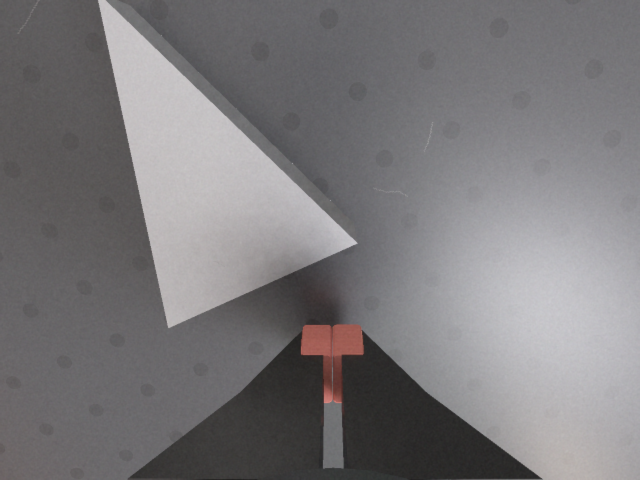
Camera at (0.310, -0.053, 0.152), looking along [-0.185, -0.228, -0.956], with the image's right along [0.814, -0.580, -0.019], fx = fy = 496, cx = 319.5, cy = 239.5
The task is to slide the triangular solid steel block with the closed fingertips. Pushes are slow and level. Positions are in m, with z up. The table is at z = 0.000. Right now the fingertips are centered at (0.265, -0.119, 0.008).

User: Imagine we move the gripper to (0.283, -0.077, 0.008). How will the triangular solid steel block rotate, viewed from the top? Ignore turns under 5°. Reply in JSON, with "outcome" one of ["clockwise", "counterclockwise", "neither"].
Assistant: {"outcome": "counterclockwise"}
